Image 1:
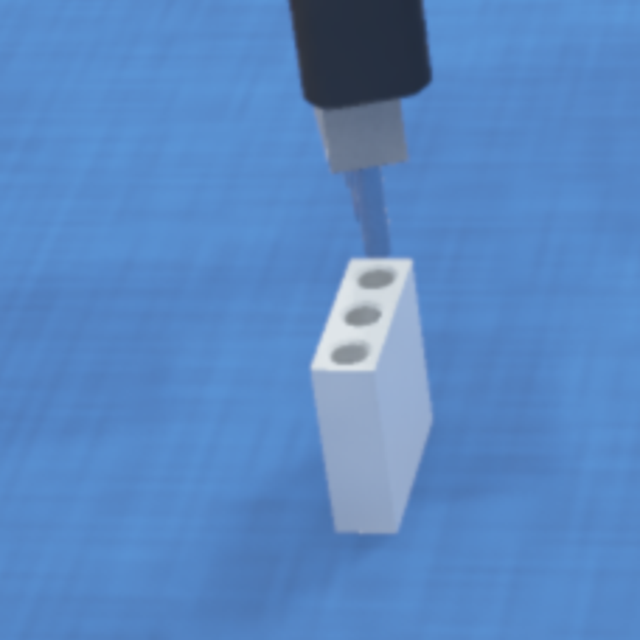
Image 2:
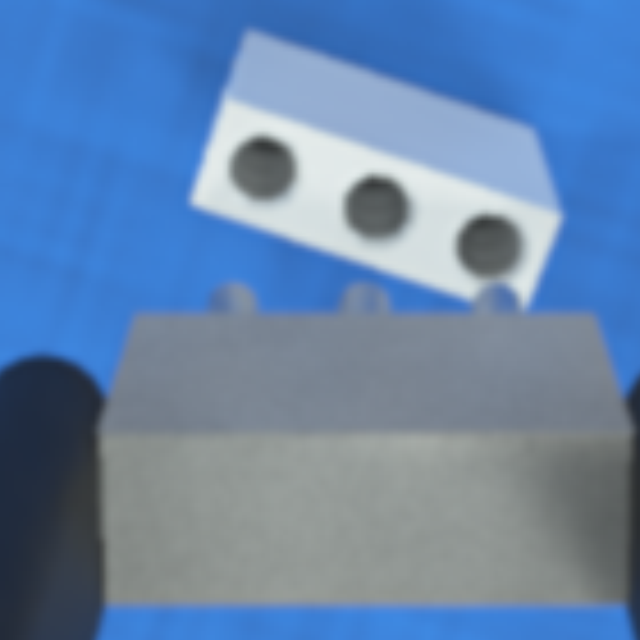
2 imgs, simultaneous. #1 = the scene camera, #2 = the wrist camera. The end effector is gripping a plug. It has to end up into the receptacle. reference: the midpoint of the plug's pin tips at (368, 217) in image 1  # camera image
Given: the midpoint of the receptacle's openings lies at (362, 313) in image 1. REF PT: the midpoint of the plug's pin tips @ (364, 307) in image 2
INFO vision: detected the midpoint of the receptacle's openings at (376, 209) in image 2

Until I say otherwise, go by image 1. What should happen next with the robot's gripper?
Turn the plug 19.7° clockwise, as seen from its tail end. Move the plug 3 mm left and 1 mm away from the camera. Then push it straight in.
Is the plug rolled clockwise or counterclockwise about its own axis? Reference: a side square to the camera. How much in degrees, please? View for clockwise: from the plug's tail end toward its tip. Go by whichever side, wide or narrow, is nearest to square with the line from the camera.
Counterclockwise, 4.2°
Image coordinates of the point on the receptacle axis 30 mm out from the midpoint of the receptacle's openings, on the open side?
(341, 168)
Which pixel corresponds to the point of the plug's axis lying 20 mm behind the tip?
(354, 116)
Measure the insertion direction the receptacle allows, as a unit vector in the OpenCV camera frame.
[0.09, 0.79, 0.61]
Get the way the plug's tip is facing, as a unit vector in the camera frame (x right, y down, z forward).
[0.09, 0.79, 0.61]
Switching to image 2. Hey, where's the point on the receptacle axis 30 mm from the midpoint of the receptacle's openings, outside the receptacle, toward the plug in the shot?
(378, 307)
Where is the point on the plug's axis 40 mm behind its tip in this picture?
(365, 489)
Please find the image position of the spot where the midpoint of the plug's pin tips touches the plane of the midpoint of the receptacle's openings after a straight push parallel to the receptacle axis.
(364, 241)
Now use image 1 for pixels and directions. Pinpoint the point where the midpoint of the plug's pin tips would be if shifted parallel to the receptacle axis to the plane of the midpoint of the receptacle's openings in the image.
(381, 313)
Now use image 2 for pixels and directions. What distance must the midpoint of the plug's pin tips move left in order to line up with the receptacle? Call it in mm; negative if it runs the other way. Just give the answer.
-1
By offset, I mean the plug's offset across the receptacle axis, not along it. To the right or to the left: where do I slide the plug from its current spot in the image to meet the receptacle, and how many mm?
To the right, 1 mm
